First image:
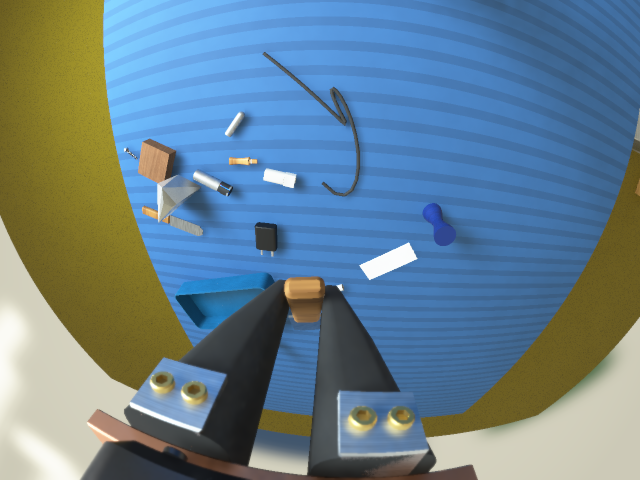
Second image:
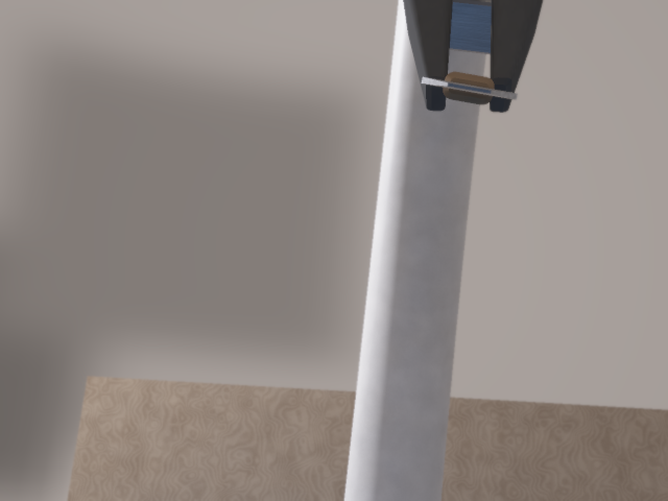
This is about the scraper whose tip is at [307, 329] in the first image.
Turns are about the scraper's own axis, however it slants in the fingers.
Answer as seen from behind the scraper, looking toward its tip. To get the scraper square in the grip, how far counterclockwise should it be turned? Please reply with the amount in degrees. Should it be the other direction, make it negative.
-9
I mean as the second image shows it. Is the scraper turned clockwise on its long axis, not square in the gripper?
yes
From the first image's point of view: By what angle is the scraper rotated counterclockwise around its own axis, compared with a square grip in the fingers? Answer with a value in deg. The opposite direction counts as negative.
+9
